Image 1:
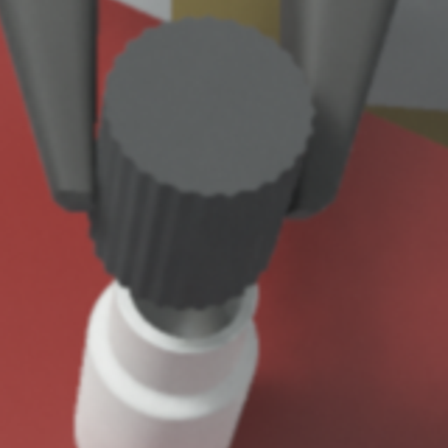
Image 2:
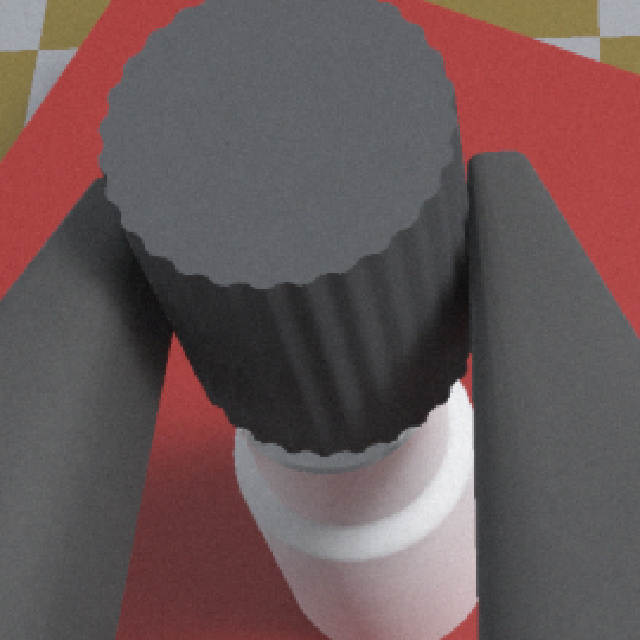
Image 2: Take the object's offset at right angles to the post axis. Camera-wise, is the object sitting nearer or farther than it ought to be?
nearer
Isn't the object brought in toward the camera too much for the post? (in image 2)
Yes
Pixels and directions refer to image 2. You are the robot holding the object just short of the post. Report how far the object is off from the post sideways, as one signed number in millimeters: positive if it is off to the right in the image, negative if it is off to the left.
+1.6 mm
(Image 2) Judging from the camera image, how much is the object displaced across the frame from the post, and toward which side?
1.6 mm toward the right
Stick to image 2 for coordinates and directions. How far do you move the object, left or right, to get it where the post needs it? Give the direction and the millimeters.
1.6 mm left
